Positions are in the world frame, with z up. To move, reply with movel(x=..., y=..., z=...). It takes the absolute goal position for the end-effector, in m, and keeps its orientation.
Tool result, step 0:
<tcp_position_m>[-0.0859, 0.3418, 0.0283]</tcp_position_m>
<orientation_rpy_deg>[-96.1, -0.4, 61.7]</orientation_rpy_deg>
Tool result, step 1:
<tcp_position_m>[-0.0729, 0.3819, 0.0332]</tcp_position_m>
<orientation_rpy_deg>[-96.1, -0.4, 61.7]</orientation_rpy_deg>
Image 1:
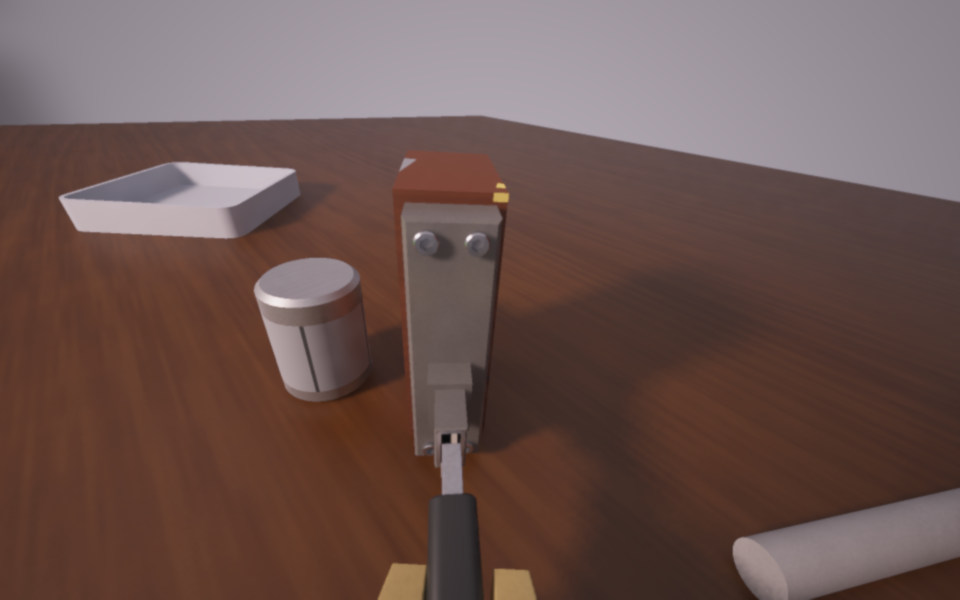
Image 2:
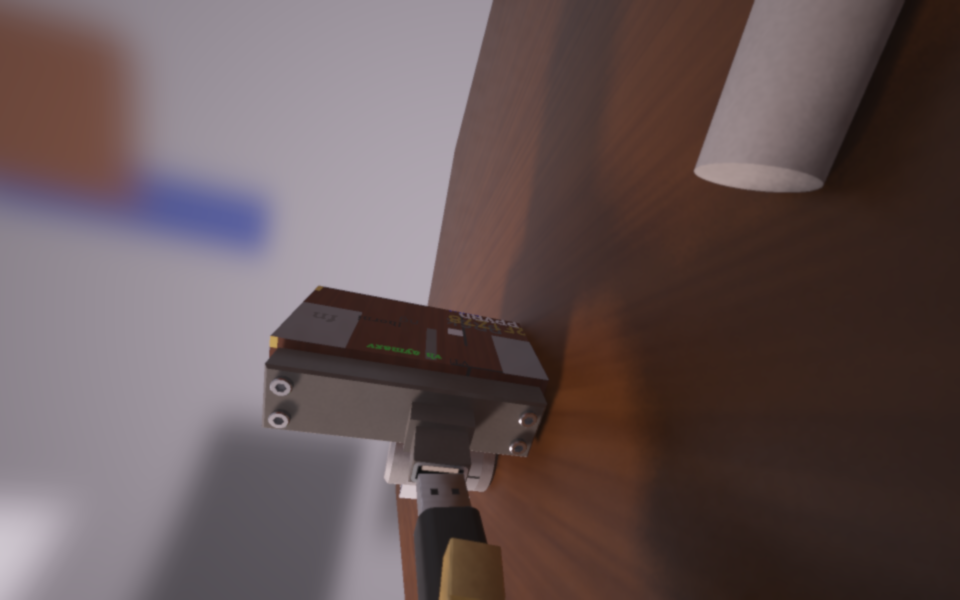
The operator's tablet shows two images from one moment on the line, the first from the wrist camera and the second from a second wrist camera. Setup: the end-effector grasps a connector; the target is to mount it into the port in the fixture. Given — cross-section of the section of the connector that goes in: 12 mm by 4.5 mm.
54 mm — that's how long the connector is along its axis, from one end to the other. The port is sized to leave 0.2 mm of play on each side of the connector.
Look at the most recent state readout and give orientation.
[-96.1, -0.4, 61.7]

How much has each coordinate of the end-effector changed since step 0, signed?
[0.0130, 0.0401, 0.0049]

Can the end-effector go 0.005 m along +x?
movel(x=-0.0679, y=0.3819, z=0.0332)
